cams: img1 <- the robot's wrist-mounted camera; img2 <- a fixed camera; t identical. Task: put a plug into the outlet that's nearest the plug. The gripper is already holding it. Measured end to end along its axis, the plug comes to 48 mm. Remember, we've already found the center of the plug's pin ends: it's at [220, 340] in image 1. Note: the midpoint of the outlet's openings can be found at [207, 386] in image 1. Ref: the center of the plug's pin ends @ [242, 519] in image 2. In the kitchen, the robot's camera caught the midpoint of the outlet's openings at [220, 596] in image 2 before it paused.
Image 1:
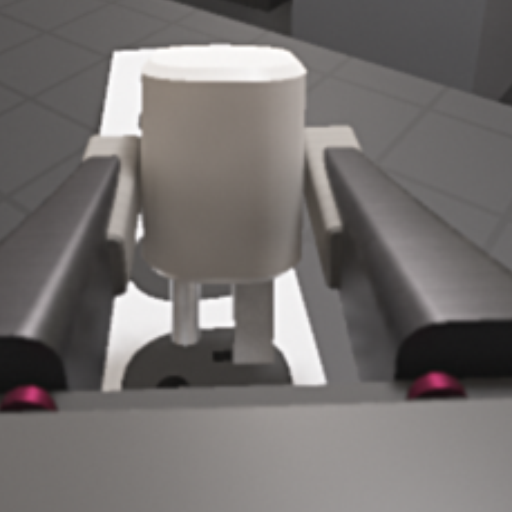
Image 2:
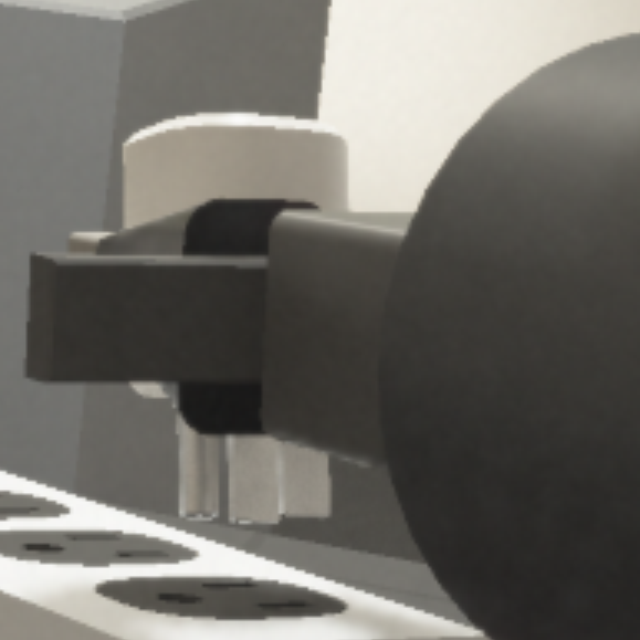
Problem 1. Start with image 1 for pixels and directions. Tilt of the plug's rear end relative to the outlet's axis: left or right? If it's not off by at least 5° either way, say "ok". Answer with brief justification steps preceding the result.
Tip at [220, 340]
30 mm back along its center line: [221, 166]
If it were straight, that would be at [213, 184]
The difference has a component of 9.6 px right
At about 6.32 px/mm, that's 9.6 / 6.32 = 1.5 mm
Its rear end leans asin(1.5 / 30) = 3° that way, so its tip points left
Final answer: ok
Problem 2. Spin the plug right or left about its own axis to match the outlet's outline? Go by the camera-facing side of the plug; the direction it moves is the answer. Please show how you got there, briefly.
Across its tip, its midline runs from [171, 339] to [269, 340]
Matched to the outlet, that would run from [171, 341] to [269, 338]
So it's rolled about 4° left
Final answer: right
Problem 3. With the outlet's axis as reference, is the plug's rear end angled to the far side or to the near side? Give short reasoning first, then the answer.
If it were straight, the plug would be seen about 47° from end-on
It's seen about 60° from end-on
Its rear end leans 60 - 47 = 13° to the far side, so its tip points to the near side
Final answer: far side
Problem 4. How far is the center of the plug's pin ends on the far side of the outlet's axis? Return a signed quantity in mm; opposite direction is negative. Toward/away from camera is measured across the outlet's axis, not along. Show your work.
Image 1: tip at [220, 340], outlet at [207, 386]
Image 2: tip at [242, 519], outlet at [220, 596]
Let g be the gap along the axis, d the offset away from image 1's camera, and s the offset to the right in image 1
s ≈ 2.7 mm
In image 1 it looks 6.7 mm out along the axis: 0.69 g + 0.72 d - 0.01 s = 6.7
In image 2 it looks 9.5 mm out along the axis: 0.98 g + 0.15 d + 0.09 s = 9.5
Solving: g = 9.4 mm, d = 0.3 mm
Final answer: 0.3
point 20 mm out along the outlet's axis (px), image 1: [201, 290]
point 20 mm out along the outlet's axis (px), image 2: [228, 432]
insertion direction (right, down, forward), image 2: [-0.05, 1.00, -0.03]
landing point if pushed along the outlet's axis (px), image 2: [238, 595]
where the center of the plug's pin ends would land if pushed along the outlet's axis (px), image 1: [222, 383]
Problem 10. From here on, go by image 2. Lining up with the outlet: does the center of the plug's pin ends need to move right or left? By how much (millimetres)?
2.2 mm left
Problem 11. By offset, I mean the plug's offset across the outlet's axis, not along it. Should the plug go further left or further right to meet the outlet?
left
